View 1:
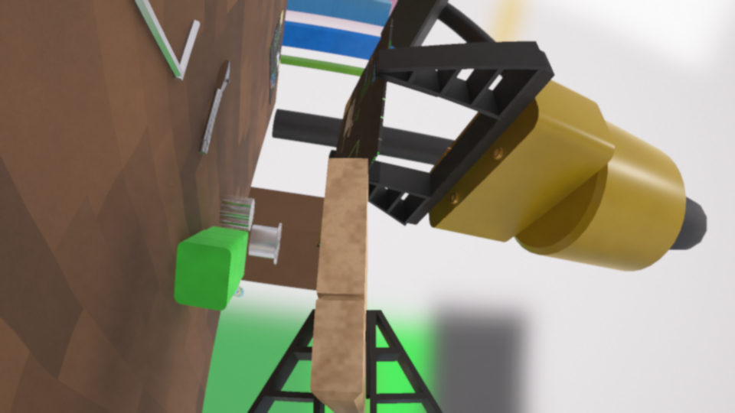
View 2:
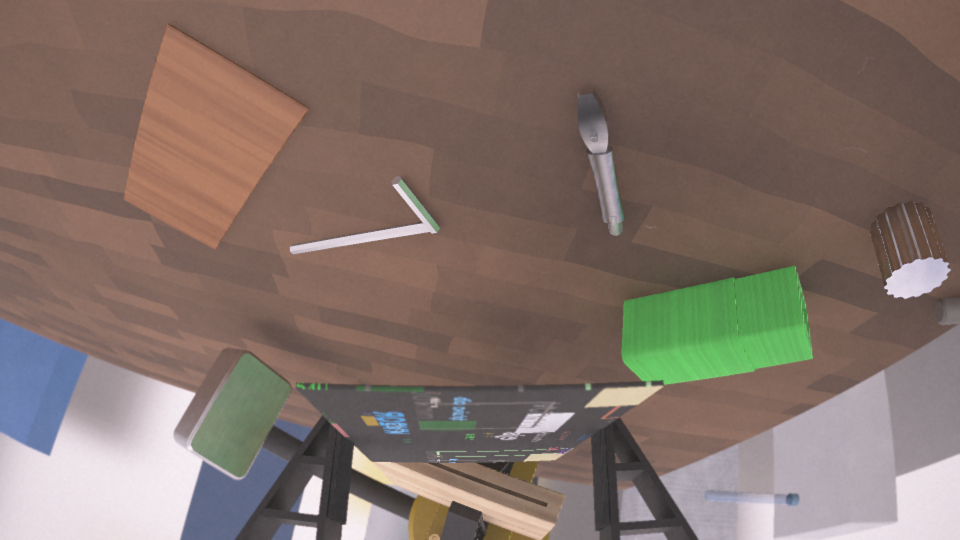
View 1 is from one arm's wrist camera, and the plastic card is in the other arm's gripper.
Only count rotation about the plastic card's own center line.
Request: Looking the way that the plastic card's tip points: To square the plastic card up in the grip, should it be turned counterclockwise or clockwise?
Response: clockwise
